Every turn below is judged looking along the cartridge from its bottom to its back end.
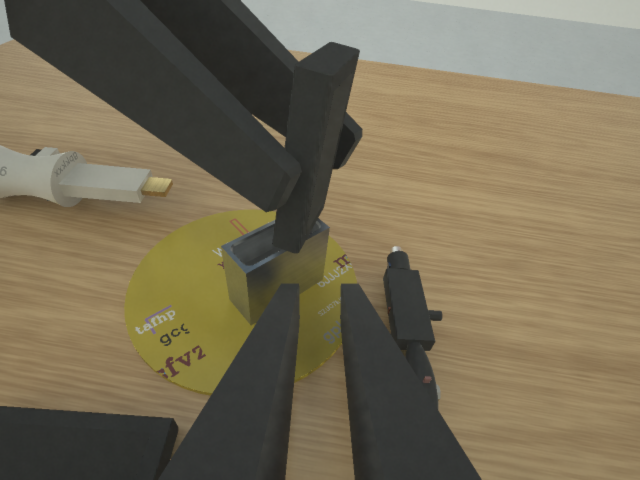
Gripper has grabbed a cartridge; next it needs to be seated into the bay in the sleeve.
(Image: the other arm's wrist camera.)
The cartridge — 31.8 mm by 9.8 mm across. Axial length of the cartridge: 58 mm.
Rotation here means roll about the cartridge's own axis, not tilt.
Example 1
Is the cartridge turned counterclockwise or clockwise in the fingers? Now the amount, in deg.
Clockwise, 15.4°
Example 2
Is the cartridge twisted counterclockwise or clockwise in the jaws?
Clockwise
